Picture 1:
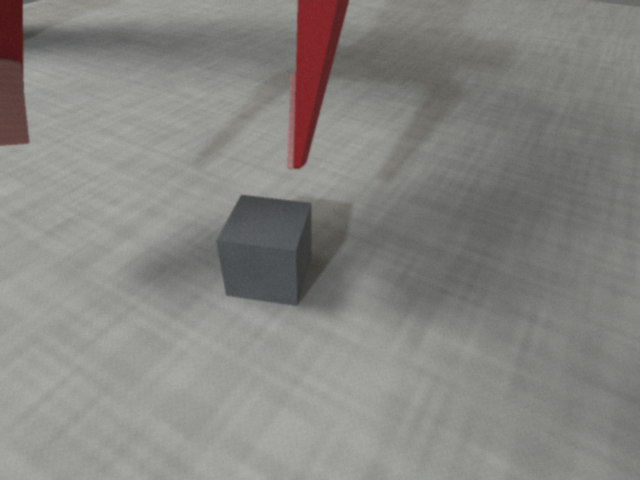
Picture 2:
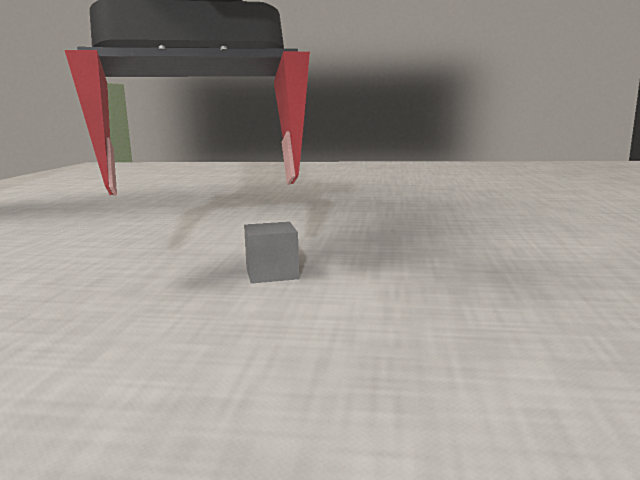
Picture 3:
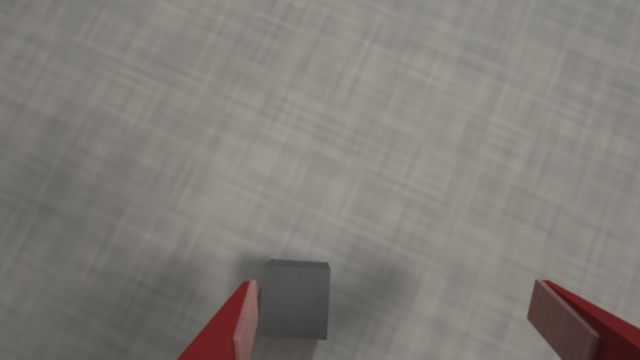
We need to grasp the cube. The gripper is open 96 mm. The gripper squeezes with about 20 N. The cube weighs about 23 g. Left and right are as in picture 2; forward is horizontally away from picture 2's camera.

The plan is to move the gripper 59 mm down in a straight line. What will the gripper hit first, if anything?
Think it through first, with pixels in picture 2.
Path of the gripper's tip: (206, 186) to (213, 285)
Height above the table: 58 mm to -1 mm
After 27 mm, a finger hits the cube at (289, 227).
Answer: The cube
